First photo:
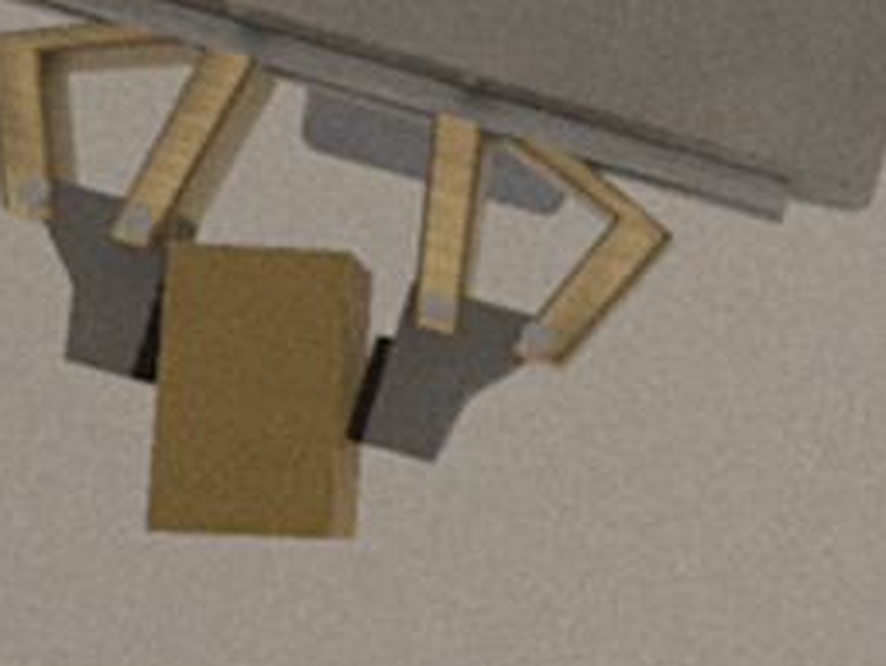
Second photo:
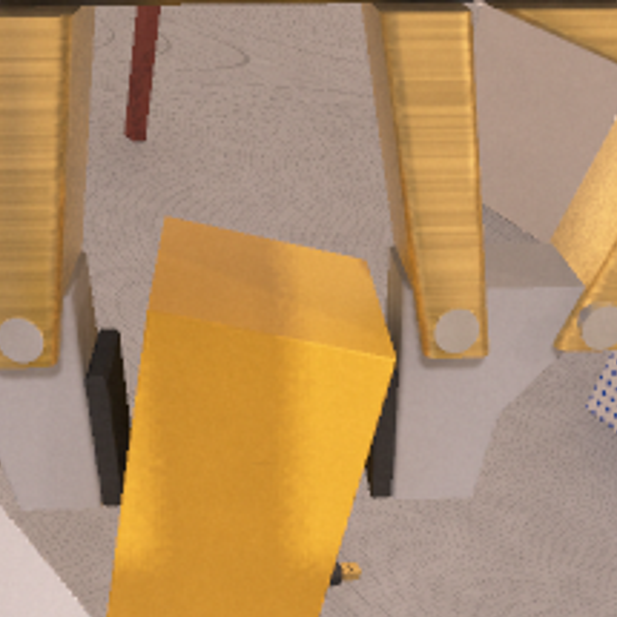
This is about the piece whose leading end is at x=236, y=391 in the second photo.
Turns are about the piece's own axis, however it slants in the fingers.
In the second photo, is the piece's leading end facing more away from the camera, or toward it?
away

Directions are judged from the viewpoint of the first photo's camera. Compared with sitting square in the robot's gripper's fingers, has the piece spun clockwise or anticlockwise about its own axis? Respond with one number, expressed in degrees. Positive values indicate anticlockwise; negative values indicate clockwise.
13

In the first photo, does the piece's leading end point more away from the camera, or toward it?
toward
